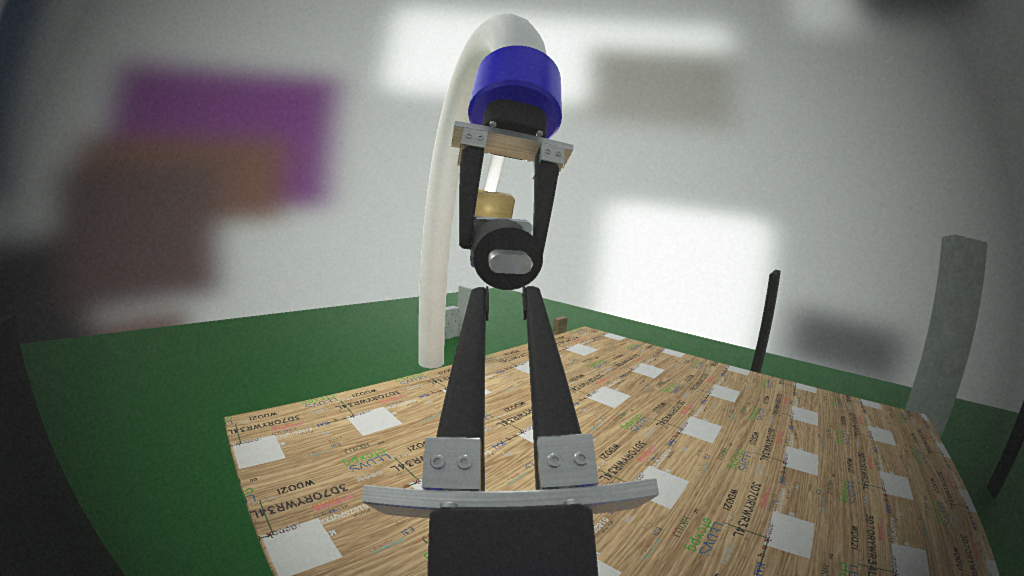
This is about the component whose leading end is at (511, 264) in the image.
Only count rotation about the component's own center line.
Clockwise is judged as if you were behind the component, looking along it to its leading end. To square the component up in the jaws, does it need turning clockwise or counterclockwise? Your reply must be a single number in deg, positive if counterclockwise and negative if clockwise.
+6.2
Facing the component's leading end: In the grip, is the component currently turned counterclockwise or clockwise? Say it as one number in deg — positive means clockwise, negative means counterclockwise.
-6.2
